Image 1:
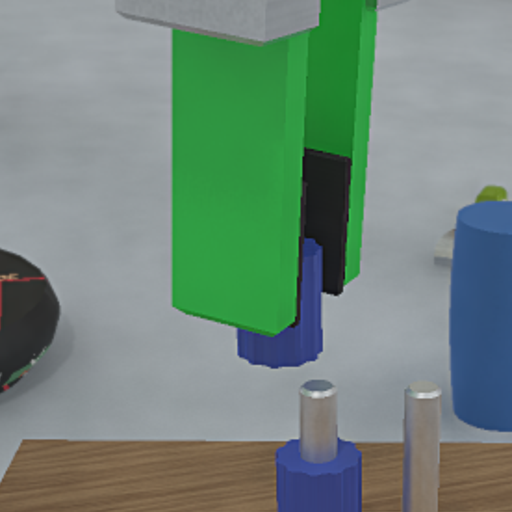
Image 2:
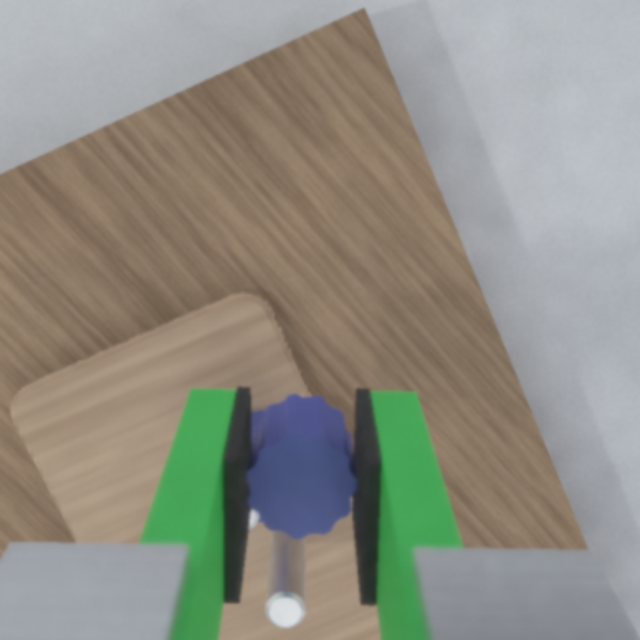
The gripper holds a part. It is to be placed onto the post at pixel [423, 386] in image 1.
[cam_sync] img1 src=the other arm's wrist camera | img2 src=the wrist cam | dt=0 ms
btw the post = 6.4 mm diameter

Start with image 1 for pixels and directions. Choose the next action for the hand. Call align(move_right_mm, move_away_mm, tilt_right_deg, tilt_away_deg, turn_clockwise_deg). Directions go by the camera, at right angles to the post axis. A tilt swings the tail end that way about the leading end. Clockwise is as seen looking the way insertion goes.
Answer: align(24.8, -14.3, 0, 0, 0)
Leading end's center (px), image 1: (279, 351)
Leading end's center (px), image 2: (302, 440)
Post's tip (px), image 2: (285, 612)
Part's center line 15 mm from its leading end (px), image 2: (301, 475)
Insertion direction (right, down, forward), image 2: [0.00, -0.21, 0.98]
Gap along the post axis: 0.2 mm
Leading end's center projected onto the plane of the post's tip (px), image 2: (302, 440)
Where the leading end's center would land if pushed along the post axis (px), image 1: (279, 351)
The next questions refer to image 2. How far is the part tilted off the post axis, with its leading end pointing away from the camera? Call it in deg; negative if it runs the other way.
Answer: 0
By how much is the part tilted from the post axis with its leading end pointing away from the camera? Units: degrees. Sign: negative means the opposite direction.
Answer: 0
